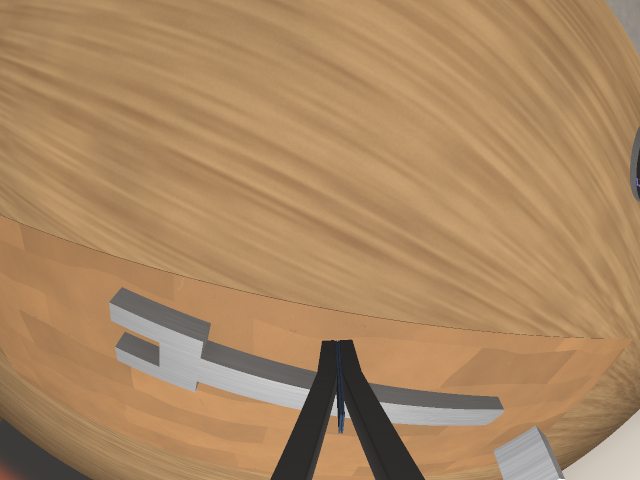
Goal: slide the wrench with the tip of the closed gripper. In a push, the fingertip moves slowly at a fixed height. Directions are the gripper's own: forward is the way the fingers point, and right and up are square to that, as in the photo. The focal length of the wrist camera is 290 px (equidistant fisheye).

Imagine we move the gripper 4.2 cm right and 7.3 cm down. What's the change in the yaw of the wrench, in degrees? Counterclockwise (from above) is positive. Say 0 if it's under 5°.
-14
